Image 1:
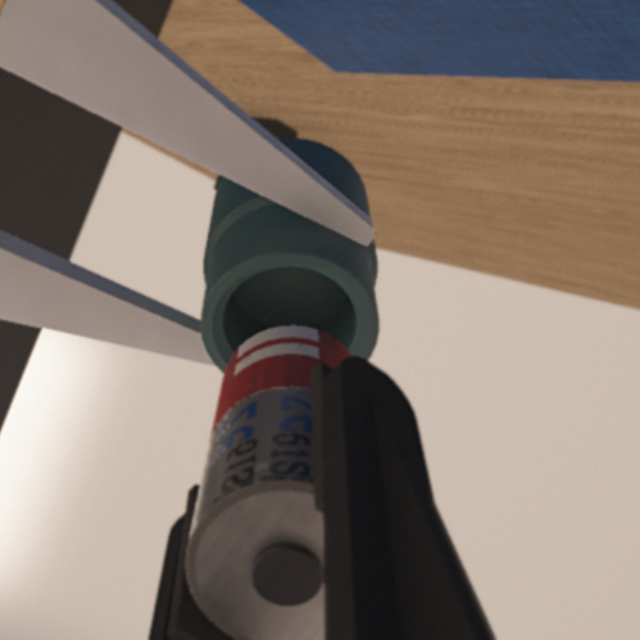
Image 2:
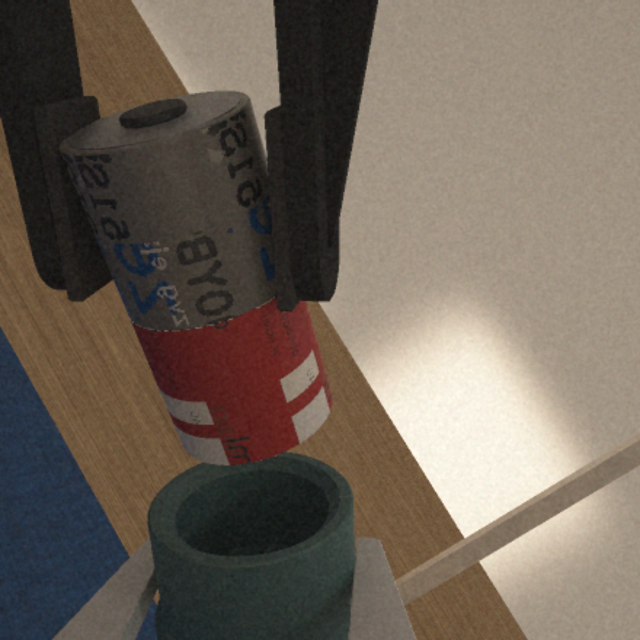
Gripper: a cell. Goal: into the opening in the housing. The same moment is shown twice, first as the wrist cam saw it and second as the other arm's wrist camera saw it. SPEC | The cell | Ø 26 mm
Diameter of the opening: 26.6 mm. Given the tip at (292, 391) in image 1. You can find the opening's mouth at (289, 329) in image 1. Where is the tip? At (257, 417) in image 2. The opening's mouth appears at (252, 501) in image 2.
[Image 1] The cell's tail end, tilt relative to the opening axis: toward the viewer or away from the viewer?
toward

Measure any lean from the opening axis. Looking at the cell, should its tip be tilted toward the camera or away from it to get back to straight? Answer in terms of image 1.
toward

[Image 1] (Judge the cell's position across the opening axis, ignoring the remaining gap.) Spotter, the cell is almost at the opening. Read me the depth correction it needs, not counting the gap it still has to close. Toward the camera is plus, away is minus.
+2.5 mm

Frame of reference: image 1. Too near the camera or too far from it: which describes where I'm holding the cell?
Too far from it.

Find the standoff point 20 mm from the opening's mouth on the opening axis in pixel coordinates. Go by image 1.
(288, 396)

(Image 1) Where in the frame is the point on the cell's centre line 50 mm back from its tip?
(287, 571)

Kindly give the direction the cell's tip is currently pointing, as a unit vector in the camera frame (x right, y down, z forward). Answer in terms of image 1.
[0.05, -0.30, 0.95]

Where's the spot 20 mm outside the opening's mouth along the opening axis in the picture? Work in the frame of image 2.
(242, 398)

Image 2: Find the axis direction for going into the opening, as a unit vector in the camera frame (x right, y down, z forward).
[0.00, 0.90, 0.43]

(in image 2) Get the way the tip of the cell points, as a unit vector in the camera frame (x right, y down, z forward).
[0.18, 0.83, 0.53]

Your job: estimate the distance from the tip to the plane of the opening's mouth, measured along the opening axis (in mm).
15.5 mm

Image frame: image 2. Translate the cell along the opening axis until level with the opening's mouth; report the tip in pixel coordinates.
(264, 494)

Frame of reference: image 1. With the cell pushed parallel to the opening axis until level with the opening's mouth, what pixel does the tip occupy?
(293, 340)

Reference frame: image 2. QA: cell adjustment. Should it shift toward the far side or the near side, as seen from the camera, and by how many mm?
Near side, 1.5 mm

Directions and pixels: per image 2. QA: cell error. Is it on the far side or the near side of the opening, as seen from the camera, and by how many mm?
Far side, 1.5 mm
